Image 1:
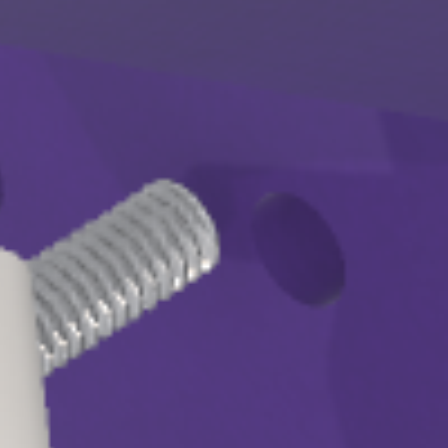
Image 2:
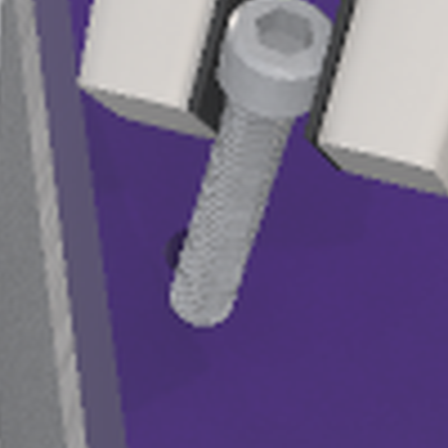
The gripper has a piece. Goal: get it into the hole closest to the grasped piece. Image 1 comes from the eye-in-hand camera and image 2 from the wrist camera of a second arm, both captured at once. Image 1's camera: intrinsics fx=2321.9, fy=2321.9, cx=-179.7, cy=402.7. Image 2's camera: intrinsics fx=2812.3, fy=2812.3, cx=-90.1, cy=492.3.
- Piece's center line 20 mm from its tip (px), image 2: (242, 166)
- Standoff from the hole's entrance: 1.5 mm
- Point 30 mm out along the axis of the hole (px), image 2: (237, 30)
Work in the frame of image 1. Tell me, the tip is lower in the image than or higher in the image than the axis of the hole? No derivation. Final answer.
Higher
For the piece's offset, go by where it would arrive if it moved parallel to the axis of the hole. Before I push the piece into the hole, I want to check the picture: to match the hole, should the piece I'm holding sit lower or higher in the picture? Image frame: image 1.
lower
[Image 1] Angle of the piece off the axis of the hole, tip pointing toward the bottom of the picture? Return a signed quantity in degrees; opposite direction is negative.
-2
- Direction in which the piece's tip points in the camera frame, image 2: [-0.10, 0.53, 0.84]
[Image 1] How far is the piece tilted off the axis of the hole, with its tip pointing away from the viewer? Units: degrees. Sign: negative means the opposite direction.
-5
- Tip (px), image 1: (185, 223)
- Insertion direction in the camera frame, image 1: [0.79, -0.46, 0.41]
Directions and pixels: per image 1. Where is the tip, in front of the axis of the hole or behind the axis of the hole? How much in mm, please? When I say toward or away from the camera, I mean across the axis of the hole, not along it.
5.6 mm behind
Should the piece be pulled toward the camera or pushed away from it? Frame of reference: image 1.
pulled
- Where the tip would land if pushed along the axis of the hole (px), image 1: (205, 212)
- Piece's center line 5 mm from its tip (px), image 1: (118, 266)
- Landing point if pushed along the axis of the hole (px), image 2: (198, 312)
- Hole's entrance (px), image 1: (297, 249)
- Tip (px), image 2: (200, 301)
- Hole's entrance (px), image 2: (200, 254)
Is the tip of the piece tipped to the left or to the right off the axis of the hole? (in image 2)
Left
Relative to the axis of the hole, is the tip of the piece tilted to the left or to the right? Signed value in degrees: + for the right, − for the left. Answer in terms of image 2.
-5
